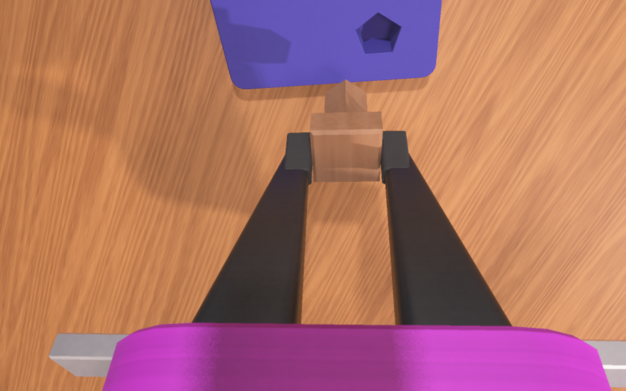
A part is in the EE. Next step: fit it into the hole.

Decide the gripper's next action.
Roll the part 3° anticlockwise, as seen from its back end. Move the part 12.8 mm to the right and 8.7 mm nearer to the camera. Then push it straight in.
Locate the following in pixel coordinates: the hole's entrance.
(378, 35)
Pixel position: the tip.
(345, 98)
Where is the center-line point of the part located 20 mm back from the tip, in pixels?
(346, 133)
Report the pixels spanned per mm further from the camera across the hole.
2.5
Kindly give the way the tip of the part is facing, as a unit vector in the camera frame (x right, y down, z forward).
[0.04, -0.72, 0.69]
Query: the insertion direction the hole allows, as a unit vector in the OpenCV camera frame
[0.05, -0.72, 0.70]
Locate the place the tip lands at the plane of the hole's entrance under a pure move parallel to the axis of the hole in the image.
(345, 59)
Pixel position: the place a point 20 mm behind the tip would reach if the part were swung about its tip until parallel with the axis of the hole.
(345, 133)
